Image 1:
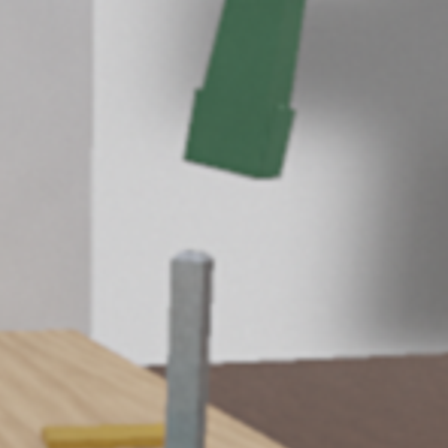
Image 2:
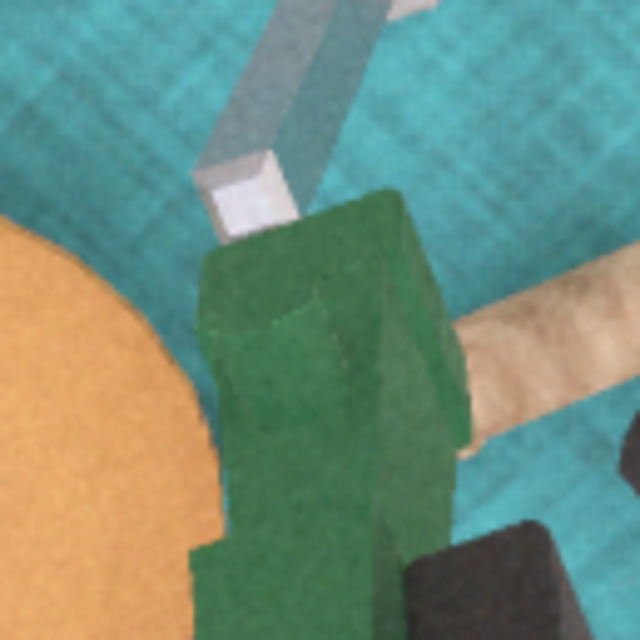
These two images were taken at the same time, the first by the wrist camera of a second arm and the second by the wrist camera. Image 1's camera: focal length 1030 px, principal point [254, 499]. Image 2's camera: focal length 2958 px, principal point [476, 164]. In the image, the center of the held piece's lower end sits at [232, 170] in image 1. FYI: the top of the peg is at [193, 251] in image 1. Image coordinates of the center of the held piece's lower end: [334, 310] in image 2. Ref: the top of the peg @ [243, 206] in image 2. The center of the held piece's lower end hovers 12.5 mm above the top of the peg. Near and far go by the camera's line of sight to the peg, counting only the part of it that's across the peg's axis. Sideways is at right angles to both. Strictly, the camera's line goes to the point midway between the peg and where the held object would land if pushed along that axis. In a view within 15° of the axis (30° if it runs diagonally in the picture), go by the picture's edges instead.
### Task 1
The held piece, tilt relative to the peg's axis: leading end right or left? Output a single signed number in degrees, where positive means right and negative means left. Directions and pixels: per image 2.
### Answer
-8

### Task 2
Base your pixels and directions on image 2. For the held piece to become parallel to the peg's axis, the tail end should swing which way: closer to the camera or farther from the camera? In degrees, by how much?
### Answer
6° farther

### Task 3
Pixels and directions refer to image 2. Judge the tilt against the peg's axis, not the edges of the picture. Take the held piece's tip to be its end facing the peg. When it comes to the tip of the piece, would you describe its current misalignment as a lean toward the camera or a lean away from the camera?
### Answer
Away

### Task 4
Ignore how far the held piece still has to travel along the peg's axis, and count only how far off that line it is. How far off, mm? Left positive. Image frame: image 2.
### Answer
-7 mm

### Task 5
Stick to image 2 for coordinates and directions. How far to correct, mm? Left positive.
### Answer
7 mm
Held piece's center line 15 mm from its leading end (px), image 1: [254, 63]
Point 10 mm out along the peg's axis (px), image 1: [195, 184]
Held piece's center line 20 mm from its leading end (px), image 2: [336, 463]
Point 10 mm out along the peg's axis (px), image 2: [212, 275]
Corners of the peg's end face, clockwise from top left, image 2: [211, 191], [257, 177], [276, 222], [230, 236]
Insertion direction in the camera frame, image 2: [0.11, -0.38, 0.92]
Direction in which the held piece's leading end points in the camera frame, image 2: [-0.05, -0.34, 0.94]
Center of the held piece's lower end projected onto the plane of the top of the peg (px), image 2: [366, 222]
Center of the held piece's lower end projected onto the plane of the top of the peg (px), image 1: [228, 256]
